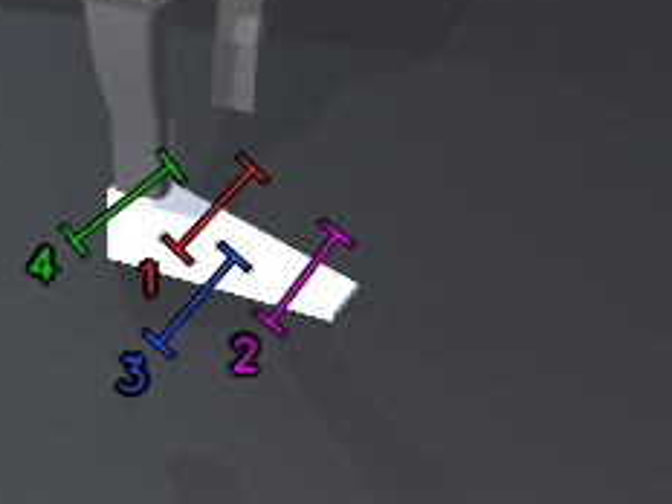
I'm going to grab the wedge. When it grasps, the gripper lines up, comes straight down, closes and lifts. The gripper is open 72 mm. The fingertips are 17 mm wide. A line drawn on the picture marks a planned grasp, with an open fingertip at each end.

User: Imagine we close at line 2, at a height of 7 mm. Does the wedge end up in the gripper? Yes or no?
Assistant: Yes
